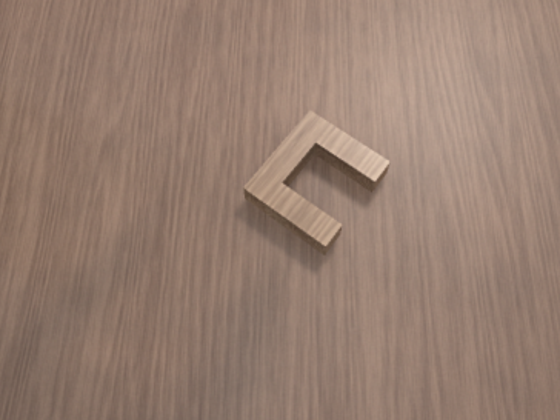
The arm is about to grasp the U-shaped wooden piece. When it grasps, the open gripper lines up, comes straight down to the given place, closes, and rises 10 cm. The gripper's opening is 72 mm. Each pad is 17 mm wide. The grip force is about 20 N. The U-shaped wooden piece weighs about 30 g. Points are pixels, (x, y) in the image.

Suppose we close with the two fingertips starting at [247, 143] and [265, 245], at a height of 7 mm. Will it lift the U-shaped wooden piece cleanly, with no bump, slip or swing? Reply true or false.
false
